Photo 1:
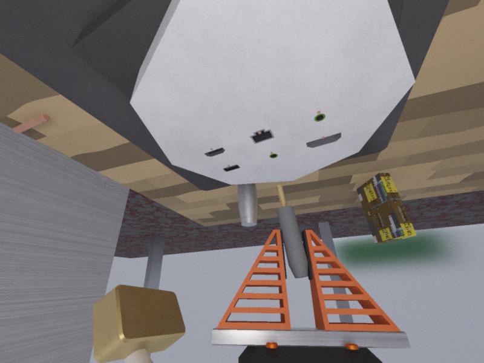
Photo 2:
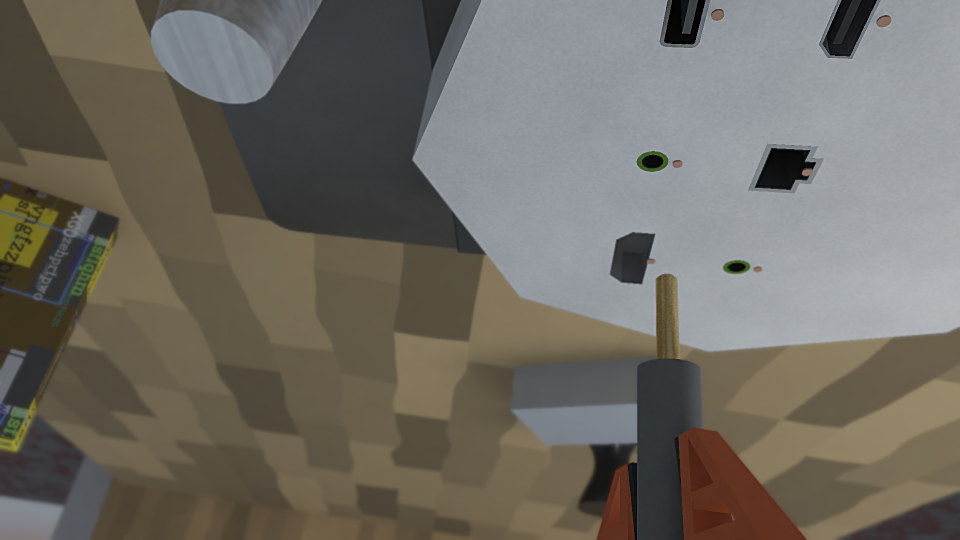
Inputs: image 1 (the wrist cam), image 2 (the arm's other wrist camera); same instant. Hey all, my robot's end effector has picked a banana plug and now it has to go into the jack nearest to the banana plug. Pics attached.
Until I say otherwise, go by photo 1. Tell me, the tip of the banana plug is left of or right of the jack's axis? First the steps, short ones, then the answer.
Leading end at (278, 185), jack at (273, 155)
Gap along the axis ≈ 26.5 mm
Pushed straight in, it lands at (274, 153)
Its miss has a component of 1.0 px right
Scale that way ≈ 1.34 px/mm
Offset = 1.0 / 1.34 = 0.7 mm
So: Right

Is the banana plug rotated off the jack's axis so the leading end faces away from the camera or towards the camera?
Away

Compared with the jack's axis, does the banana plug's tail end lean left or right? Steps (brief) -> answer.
Leading end at (278, 185)
50 mm back along its center line: (297, 261)
If it were straight, that would be at (290, 262)
The difference has a component of 7.3 px right
At about 1.79 px/mm, that's 7.3 / 1.79 = 4.1 mm
Its tail end leans asin(4.1 / 50) = 5° that way, so its leading end points left
So: Right

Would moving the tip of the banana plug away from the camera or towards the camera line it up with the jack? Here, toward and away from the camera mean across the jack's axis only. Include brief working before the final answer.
Photo 1: leading end at (278, 185), jack at (273, 155)
Photo 2: leading end at (666, 276), jack at (652, 161)
Let g be the gap along the axis, d the offset away from photo 1's camera, and s the offset to the right in photo 1
s ≈ 0.7 mm
In photo 1 it looks 20.5 mm out along the axis: 0.83 g + 0.55 d = 20.5
In photo 2 it looks 2.6 mm across the axis (right is positive): -0.94 d - 0.35 s = 2.6
Solving: g = 26.7 mm, d = -3.0 mm
So: Away
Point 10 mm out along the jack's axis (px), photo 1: (275, 167)
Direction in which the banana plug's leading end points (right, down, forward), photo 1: [-0.12, -0.85, 0.51]
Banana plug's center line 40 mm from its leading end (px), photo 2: (671, 499)
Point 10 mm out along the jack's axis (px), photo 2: (652, 200)
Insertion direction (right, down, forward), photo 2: [0.13, -0.84, 0.52]
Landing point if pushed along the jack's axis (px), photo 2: (665, 166)

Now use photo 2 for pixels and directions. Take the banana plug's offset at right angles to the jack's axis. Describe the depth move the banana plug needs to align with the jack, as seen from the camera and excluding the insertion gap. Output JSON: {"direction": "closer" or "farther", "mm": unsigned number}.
{"direction": "closer", "mm": 1.8}

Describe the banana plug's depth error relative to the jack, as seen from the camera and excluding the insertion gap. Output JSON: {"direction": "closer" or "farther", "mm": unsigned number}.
{"direction": "farther", "mm": 1.8}
